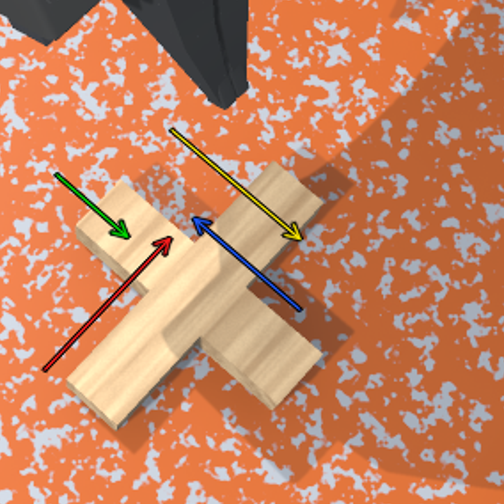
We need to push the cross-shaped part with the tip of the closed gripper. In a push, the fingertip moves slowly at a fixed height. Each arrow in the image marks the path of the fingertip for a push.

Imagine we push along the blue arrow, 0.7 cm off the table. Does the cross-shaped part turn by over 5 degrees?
Yes
